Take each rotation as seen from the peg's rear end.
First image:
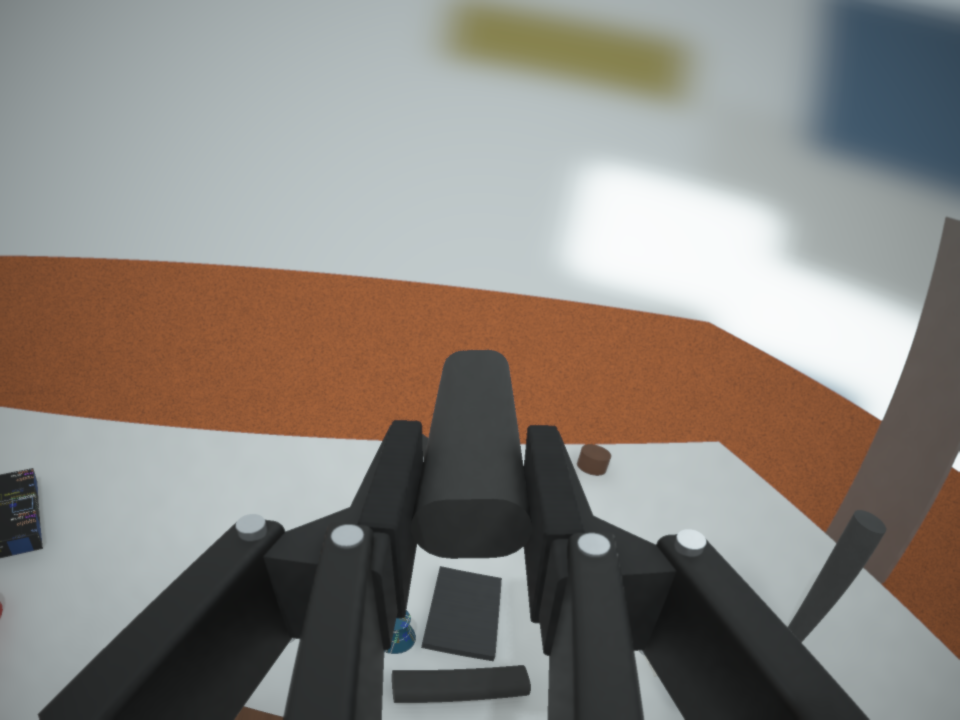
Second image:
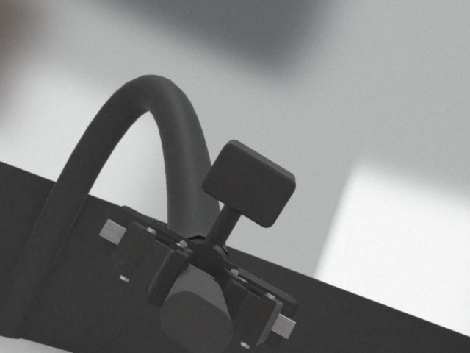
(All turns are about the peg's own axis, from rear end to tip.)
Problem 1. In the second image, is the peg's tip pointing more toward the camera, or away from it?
Toward

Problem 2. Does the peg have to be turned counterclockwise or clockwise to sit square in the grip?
Clockwise

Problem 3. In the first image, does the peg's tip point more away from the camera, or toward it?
Away
